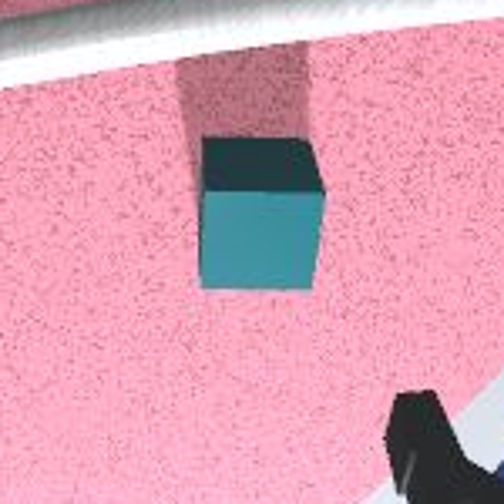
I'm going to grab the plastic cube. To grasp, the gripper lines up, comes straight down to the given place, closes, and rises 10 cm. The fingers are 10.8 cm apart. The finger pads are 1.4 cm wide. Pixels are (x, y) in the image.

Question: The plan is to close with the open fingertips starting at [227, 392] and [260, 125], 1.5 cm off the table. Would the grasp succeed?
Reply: Yes.
